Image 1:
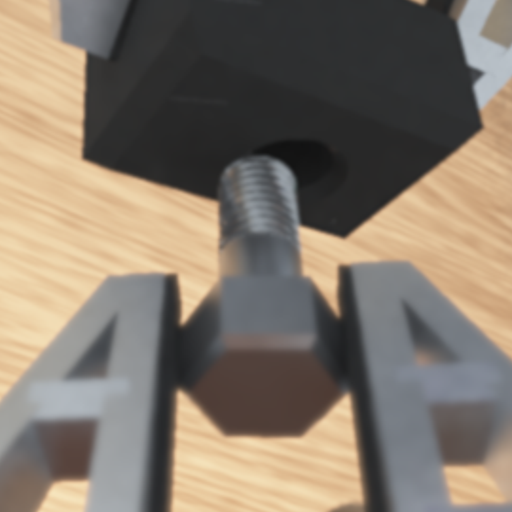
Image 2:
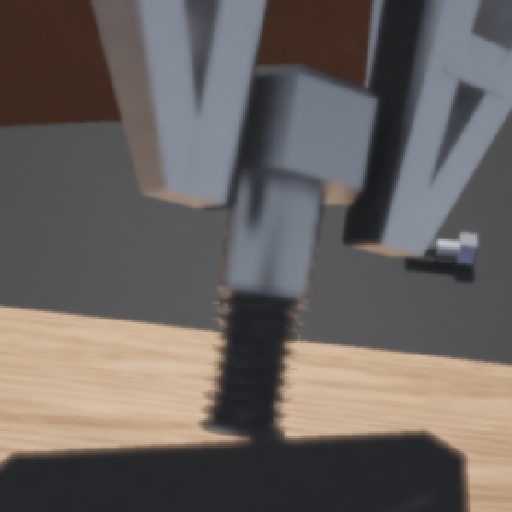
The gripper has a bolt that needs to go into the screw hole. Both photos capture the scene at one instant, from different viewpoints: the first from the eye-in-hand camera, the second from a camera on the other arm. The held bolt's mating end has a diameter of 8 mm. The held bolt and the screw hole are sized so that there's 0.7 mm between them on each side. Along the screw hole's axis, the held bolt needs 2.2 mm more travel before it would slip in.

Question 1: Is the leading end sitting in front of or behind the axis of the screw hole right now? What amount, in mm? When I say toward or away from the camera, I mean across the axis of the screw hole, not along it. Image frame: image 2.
behind, 0.5 mm
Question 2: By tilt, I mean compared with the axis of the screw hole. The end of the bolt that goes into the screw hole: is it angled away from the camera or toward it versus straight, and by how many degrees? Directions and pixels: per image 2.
Away from the camera, 14°
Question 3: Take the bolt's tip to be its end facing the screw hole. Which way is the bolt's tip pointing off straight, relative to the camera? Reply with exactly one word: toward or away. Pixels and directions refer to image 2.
away
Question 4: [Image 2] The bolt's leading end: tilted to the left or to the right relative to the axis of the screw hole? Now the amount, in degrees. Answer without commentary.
left, 11°
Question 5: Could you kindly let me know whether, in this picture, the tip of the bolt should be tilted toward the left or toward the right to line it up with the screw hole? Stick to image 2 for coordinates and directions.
The tip should be tilted toward the right.
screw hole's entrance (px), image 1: [290, 175]
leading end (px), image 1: [256, 185]
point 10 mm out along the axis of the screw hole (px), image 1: [299, 256]
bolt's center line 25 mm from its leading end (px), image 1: [264, 371]
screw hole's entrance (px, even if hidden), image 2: [196, 461]
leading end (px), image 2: [241, 434]
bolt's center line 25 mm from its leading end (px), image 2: [289, 124]
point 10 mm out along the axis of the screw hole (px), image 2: [190, 346]
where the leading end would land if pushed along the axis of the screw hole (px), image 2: [242, 460]
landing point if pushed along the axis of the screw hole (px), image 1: [255, 168]
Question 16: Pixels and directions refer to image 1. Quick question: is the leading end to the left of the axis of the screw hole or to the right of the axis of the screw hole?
left
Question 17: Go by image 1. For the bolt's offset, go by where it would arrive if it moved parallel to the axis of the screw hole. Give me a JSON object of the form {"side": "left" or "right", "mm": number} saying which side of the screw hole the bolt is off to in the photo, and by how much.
{"side": "left", "mm": 3.6}
